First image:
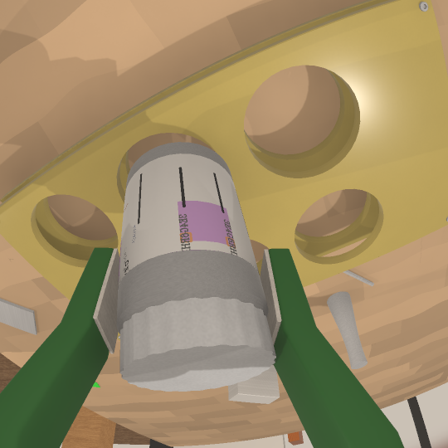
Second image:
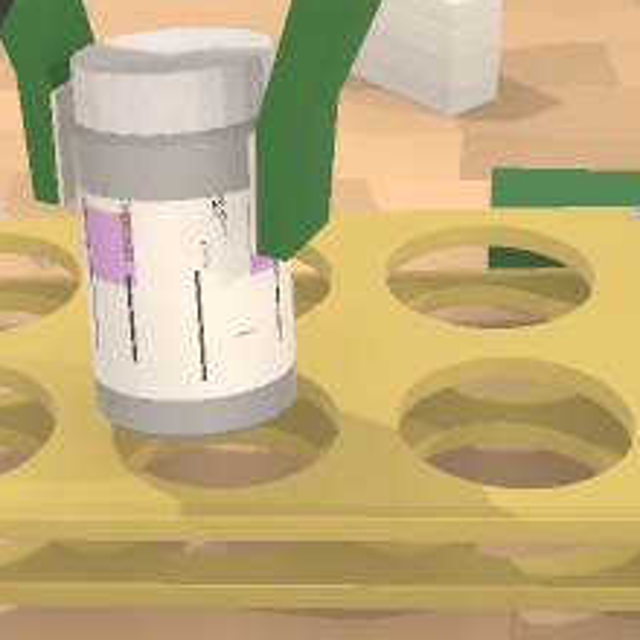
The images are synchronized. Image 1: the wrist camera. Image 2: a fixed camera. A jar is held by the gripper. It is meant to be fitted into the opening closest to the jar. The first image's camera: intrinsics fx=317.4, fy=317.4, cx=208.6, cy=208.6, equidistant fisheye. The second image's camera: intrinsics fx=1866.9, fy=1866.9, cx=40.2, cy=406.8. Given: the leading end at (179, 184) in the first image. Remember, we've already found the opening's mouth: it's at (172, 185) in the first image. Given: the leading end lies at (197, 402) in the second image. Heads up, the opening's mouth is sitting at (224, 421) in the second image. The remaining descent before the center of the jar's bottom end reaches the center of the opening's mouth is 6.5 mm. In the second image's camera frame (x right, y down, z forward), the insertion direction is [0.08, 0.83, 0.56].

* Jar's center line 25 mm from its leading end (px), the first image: (183, 228)
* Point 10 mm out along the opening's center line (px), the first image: (169, 198)
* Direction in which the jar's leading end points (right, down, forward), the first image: [-0.13, -0.69, 0.71]
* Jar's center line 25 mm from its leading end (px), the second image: (189, 294)
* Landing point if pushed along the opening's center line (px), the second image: (198, 427)
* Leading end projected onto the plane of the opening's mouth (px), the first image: (180, 176)
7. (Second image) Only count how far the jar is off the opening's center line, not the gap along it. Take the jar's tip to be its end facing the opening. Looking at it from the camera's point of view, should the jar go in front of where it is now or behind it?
behind
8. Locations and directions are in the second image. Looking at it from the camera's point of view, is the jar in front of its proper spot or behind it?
front
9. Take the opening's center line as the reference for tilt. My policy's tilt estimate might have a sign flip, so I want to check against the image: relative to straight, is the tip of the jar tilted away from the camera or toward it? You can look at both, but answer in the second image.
The tip is tilted toward the camera.
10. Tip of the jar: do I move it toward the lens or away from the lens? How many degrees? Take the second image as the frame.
Away from the lens, 11°
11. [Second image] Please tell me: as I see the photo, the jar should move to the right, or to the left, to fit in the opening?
To the right
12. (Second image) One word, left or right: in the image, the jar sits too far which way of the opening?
left
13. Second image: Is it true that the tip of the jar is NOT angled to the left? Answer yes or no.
yes
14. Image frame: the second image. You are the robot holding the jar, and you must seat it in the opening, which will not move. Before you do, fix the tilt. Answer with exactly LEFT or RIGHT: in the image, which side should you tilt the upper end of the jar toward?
RIGHT
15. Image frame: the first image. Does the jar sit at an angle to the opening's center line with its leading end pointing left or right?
Left
